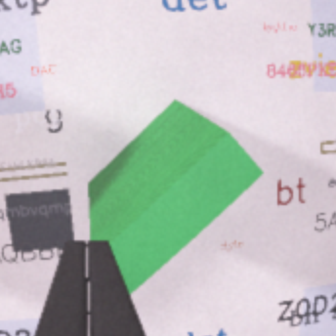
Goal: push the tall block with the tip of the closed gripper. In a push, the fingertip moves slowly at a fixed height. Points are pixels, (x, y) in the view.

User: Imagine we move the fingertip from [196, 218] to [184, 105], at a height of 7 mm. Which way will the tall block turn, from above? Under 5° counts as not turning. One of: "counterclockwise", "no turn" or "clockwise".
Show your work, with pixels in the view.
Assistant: In the view, it goes mostly up.
The center of mass is at [157, 179]. Projected to the push's height, it's at [146, 158].
The push's line passes right of the center of mass.
Pushing up, right of the center of mass, turns it counterclockwise.
Answer: counterclockwise
